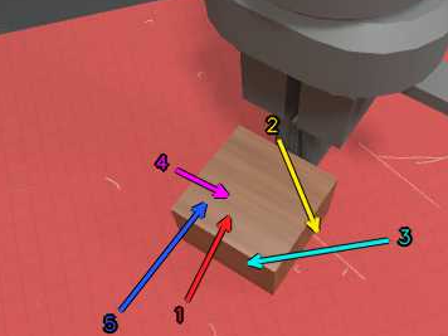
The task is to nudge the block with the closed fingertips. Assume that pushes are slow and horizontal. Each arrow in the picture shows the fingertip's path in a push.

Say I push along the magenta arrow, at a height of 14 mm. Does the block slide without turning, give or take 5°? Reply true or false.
true
